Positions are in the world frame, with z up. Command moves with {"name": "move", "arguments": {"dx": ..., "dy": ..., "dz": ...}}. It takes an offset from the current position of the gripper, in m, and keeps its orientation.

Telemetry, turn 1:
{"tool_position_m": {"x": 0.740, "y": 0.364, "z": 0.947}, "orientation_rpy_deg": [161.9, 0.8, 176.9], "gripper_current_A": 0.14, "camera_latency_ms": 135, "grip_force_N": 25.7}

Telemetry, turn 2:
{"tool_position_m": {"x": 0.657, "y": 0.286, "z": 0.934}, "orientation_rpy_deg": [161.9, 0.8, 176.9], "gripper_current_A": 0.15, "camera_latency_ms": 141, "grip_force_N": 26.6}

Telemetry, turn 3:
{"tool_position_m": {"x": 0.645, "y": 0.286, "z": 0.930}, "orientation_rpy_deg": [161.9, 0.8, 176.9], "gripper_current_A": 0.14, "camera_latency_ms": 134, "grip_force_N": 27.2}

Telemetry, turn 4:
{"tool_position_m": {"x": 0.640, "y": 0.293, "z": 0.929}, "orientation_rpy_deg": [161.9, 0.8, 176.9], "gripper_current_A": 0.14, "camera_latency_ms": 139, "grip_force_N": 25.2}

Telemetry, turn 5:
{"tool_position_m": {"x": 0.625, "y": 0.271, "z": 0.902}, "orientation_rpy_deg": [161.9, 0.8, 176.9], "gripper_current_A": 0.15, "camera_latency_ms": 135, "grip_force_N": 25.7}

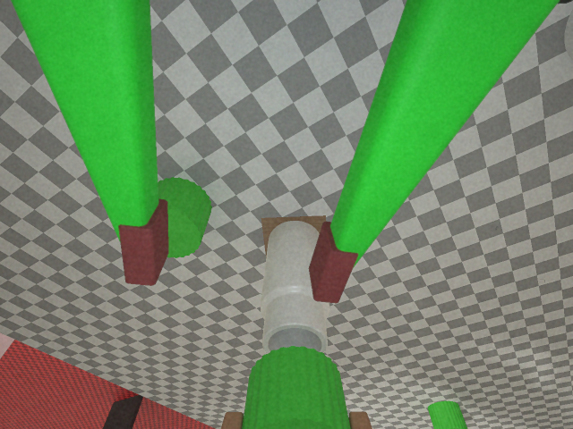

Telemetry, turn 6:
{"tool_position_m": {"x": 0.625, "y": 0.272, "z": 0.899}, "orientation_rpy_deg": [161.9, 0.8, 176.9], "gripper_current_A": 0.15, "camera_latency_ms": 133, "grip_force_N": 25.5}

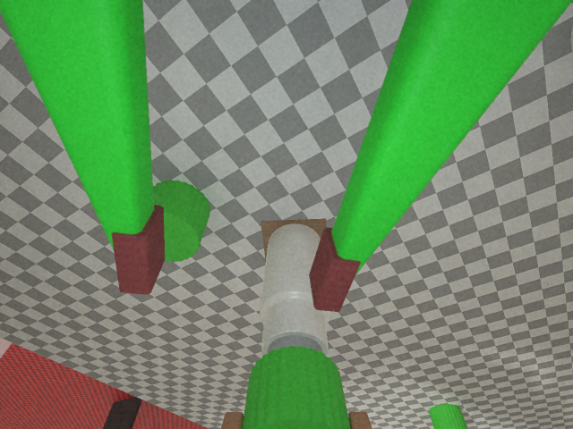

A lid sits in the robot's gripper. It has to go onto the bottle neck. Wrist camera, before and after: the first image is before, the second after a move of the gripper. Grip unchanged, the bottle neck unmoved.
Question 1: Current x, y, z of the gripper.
{"x": 0.625, "y": 0.272, "z": 0.899}
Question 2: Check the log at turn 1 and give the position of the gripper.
{"x": 0.740, "y": 0.364, "z": 0.947}
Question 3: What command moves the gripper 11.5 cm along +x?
{"name": "move", "arguments": {"dx": 0.115, "dy": 0.000, "dz": 0.000}}
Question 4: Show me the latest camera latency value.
133 ms
